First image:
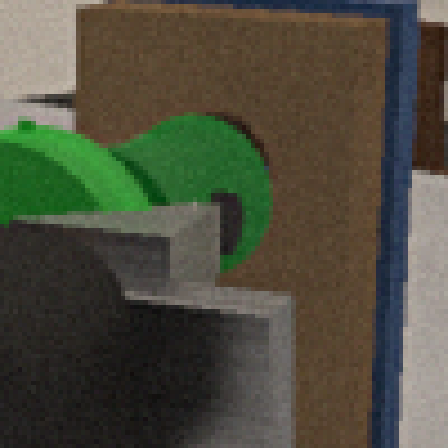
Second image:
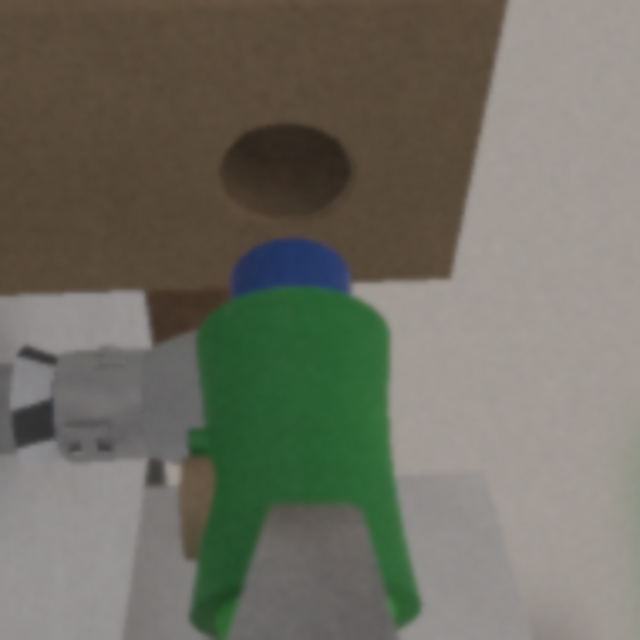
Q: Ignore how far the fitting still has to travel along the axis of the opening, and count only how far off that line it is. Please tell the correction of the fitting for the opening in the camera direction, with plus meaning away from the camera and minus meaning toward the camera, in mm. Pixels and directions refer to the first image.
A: +5.2 mm
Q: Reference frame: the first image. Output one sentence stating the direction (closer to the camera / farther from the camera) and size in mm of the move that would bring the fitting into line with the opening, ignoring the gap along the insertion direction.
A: Move it 5.2 mm farther from the camera.
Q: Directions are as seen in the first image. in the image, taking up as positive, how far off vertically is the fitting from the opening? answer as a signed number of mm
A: -2.4 mm
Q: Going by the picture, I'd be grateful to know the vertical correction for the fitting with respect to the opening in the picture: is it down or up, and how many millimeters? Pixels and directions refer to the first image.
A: Up, 2.4 mm
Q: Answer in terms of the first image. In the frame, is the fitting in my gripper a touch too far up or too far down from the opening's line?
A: down
